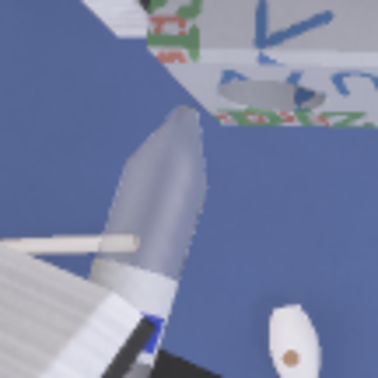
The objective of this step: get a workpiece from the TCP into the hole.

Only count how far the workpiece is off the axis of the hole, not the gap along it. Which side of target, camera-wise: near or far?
Far.
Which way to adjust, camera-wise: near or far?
Near.
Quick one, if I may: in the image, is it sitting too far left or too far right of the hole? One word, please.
left
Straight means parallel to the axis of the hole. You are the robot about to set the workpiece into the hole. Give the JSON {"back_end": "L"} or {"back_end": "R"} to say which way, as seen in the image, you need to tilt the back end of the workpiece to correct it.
{"back_end": "R"}
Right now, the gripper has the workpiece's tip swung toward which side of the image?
Right
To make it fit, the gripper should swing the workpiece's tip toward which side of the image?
Left
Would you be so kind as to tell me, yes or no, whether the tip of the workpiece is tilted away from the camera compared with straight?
No
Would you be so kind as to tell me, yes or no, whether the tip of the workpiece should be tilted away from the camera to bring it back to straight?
Yes
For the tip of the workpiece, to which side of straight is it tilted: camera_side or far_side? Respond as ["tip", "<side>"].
["tip", "camera_side"]
